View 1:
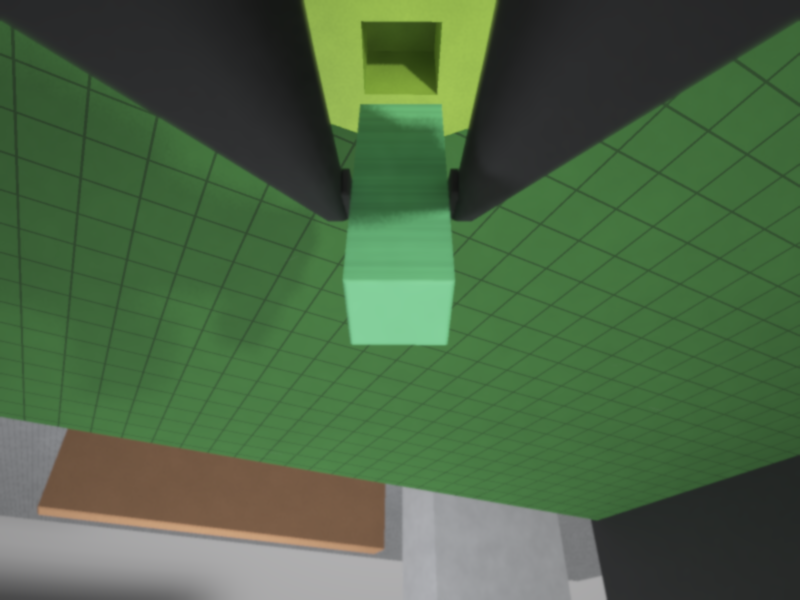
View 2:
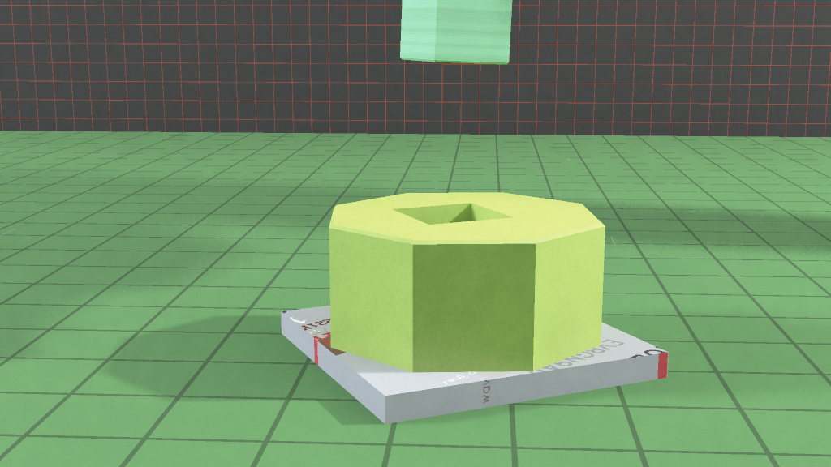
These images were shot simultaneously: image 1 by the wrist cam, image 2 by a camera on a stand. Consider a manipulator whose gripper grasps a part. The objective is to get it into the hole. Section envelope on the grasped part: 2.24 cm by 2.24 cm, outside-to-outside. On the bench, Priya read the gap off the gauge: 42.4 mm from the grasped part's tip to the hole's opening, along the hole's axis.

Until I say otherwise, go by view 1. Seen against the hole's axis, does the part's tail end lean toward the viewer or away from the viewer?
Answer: toward
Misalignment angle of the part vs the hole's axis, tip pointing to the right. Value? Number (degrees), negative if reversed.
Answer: +0.4
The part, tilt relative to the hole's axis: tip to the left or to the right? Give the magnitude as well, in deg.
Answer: 0.4 deg right
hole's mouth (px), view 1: (401, 60)
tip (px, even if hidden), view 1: (400, 138)
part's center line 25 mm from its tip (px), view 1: (400, 194)
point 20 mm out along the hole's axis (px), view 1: (401, 94)
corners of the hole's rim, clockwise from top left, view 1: (360, 21), (442, 21), (437, 94), (364, 94)
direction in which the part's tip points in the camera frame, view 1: [0.01, -0.77, 0.63]
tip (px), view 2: (453, 62)
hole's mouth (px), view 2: (451, 213)
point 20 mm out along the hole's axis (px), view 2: (452, 143)
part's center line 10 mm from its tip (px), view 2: (455, 25)
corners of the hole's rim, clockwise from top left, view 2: (391, 209), (471, 202), (514, 217), (429, 224)
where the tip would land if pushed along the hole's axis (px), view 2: (452, 213)
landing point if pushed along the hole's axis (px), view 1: (400, 59)
